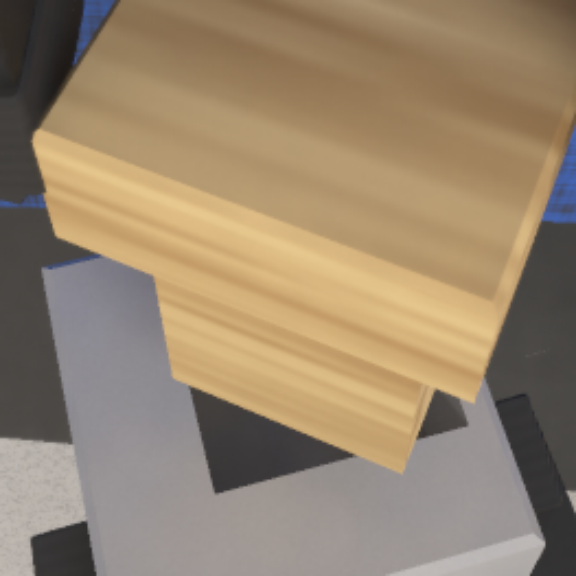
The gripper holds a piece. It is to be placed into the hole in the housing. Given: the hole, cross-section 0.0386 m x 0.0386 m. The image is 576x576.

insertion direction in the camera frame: [-0.01, 0.58, 0.81]
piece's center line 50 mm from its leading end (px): (342, 141)
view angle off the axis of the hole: 24 deg
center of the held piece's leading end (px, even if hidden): (332, 322)
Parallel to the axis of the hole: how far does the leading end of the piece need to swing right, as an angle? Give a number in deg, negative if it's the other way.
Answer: 0
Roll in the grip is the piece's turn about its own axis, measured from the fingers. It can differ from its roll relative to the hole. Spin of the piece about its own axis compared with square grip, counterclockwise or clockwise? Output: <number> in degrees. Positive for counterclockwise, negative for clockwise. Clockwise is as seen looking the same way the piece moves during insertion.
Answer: -20
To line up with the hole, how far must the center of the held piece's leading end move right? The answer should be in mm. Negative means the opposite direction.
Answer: -4
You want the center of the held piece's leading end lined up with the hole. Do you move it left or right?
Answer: left
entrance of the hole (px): (308, 339)
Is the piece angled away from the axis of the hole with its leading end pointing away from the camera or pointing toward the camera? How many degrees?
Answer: 0 deg
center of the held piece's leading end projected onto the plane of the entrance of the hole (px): (330, 352)
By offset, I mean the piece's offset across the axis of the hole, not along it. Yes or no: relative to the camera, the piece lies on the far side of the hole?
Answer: No
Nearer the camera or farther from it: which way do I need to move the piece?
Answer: Farther from it.
